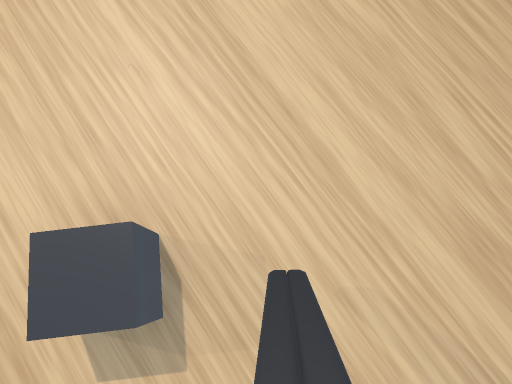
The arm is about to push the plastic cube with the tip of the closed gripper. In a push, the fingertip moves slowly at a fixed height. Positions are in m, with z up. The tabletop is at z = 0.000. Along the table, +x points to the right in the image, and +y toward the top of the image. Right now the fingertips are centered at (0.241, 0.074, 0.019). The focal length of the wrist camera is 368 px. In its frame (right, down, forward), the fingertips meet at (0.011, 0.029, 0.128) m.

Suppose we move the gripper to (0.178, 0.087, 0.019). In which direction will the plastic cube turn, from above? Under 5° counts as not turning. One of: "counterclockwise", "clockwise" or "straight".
counterclockwise

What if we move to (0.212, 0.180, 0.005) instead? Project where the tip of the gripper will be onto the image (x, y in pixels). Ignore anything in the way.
(215, 34)

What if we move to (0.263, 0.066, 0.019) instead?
(352, 296)
